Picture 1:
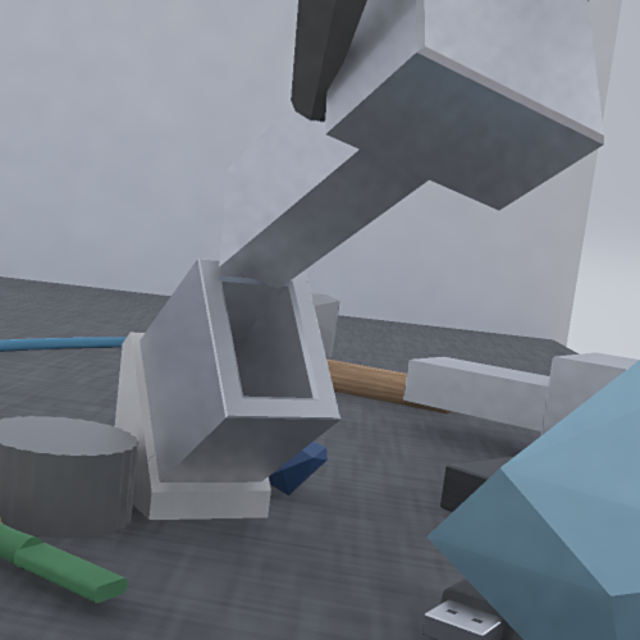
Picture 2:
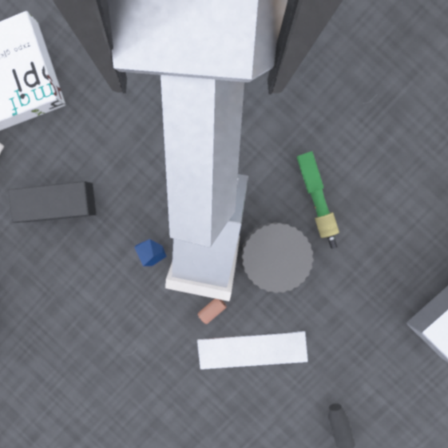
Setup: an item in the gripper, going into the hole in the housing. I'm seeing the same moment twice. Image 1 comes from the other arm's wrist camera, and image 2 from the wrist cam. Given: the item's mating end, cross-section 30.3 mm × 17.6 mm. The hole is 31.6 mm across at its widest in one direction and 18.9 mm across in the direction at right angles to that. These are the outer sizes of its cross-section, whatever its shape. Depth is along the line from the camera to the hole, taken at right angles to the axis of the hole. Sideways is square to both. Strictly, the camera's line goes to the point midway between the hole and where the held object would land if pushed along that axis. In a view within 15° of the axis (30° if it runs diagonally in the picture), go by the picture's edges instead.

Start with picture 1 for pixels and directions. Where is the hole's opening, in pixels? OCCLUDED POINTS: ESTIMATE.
[268, 337]
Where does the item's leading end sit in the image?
[252, 228]
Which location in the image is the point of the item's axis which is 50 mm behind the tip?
[376, 122]
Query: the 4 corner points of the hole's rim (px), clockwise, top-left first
[223, 279], [290, 284], [315, 396], [244, 394]
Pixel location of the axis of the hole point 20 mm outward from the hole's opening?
[306, 296]
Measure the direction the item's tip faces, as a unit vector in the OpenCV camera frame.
[-0.43, 0.35, 0.83]
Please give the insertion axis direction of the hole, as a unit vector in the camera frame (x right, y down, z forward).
[-0.32, 0.46, 0.83]
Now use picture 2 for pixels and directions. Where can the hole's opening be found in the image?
[215, 191]
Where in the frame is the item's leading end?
[204, 224]
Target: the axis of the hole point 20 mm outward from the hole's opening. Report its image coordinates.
[220, 155]
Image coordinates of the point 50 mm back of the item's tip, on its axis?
[206, 102]
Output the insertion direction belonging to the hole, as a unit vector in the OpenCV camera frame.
[-0.10, 0.74, 0.66]
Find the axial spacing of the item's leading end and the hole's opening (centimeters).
0.23 cm
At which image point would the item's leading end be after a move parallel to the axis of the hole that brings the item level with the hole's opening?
[203, 229]
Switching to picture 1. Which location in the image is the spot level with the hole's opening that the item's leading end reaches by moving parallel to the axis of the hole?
[248, 233]
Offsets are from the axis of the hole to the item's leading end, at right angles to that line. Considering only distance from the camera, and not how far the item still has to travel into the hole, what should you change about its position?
Move it closer to the camera
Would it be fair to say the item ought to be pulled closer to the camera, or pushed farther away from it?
pulled
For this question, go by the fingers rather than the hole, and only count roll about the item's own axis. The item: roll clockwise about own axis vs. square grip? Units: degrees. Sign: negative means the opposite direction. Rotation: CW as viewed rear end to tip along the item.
+23
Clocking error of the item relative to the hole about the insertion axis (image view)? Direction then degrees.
CW 13 deg
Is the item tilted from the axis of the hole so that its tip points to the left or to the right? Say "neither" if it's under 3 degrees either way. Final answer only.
left
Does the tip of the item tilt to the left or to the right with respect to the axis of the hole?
left
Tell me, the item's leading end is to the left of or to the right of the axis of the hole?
left
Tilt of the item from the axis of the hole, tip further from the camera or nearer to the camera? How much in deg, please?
0 degrees
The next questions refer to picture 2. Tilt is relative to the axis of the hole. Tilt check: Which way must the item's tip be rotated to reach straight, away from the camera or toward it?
The tip must be rotated 7° away from the camera.
